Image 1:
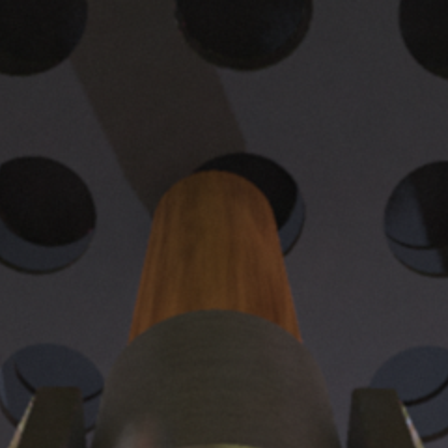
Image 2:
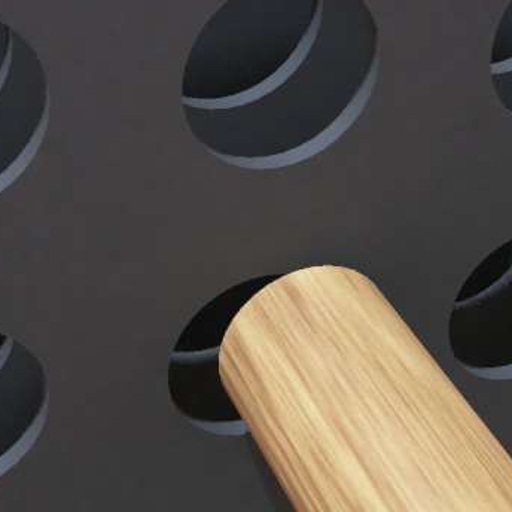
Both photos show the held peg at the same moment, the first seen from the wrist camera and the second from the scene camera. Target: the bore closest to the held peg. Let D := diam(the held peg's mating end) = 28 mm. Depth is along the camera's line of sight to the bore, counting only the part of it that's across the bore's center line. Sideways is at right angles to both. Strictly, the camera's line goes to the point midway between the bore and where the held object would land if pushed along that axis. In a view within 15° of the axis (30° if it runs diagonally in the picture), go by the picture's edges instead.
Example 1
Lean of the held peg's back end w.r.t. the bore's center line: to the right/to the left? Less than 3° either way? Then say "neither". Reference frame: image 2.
neither
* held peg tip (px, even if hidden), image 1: (213, 227)
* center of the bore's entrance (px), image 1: (240, 214)
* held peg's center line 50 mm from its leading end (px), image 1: (214, 313)
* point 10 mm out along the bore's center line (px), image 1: (241, 228)
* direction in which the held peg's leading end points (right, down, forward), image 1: [-0.01, -0.52, 0.85]
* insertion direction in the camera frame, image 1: [0.00, -0.54, 0.84]
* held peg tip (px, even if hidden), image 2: (299, 335)
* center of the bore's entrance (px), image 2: (259, 356)
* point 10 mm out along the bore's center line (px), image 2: (285, 395)
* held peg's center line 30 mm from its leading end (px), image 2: (385, 461)
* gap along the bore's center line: 0.4 mm
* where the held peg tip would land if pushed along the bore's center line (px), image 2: (297, 333)
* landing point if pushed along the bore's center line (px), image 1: (213, 226)

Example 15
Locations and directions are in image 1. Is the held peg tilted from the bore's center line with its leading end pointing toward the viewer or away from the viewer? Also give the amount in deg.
away, 1°

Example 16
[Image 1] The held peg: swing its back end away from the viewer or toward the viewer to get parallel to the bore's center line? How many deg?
away, 1°

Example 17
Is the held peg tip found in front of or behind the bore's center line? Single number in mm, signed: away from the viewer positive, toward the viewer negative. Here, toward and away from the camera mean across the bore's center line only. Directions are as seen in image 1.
2.8

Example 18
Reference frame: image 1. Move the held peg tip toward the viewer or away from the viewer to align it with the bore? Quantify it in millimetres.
toward, 2.8 mm
